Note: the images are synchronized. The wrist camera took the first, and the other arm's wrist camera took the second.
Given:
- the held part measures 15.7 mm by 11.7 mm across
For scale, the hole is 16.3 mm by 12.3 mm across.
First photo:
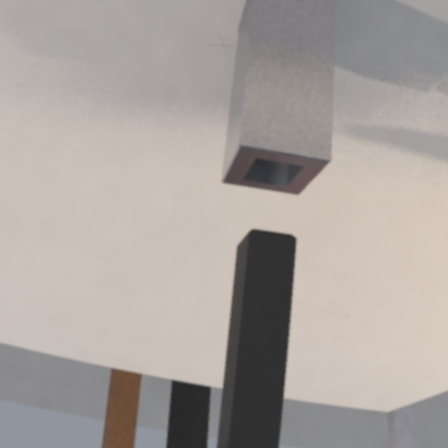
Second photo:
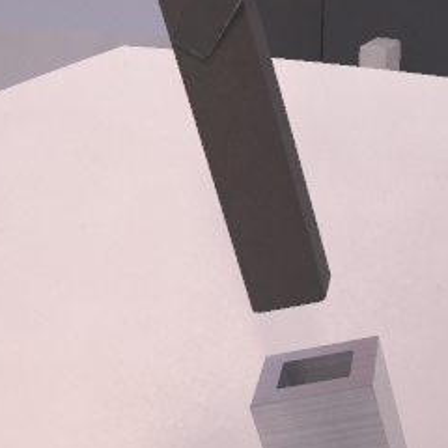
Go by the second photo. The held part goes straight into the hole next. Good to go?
Yes. It's lined up and straight, so slide it straight in.
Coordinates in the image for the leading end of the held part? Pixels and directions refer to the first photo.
[265, 238]
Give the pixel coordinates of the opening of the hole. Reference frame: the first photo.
[272, 173]
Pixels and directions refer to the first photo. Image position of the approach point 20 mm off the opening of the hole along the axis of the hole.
[265, 248]
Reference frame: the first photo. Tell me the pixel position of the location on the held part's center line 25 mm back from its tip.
[256, 337]
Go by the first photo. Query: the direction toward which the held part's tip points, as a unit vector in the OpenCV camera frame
[0.10, -0.96, 0.25]
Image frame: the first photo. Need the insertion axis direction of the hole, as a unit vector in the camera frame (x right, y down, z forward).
[0.10, -0.96, 0.25]
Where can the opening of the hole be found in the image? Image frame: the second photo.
[315, 369]
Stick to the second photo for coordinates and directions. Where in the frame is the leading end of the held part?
[293, 297]
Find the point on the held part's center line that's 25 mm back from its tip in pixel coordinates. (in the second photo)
[262, 187]
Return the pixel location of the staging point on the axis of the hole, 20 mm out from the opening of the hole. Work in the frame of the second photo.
[291, 286]
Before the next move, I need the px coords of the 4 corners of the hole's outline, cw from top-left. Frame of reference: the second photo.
[283, 362], [354, 349], [349, 376], [275, 389]
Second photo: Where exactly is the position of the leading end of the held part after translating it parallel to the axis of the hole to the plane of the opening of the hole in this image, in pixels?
[314, 369]
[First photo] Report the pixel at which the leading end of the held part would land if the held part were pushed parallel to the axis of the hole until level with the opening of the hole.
[271, 173]
